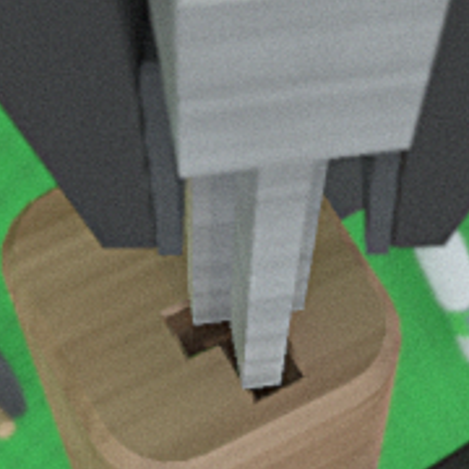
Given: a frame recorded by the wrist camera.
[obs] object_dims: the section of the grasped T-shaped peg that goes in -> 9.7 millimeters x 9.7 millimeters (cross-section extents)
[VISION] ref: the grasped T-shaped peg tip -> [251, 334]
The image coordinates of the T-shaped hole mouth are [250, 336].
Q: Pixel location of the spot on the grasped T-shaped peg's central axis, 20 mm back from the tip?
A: [262, 206]
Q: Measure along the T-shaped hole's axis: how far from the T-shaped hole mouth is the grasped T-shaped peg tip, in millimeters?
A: 0.7 mm
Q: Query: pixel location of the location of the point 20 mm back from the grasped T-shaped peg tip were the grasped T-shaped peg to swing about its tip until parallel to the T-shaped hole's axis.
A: [247, 186]
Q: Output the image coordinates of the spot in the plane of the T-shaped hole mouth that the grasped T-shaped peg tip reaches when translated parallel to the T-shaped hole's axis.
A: [252, 338]
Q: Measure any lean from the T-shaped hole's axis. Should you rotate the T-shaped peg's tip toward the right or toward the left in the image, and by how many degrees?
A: Toward the right, 3°
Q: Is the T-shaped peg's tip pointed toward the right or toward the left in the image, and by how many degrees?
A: Toward the left, 3°
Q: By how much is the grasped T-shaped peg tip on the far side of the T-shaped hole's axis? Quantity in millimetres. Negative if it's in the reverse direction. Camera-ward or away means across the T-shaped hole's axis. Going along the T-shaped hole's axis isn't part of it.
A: -0.3
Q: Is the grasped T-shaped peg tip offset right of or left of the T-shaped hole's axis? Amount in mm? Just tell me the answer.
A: 0.2 mm right
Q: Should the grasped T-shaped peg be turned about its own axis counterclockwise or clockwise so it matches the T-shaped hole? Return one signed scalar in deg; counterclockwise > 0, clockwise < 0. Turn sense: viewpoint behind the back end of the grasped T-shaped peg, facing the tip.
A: 19
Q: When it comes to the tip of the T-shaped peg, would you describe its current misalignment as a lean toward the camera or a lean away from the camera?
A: Away
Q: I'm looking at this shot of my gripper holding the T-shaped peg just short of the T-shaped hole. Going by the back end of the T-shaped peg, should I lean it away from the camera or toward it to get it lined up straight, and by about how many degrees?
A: Away from the camera, 5°
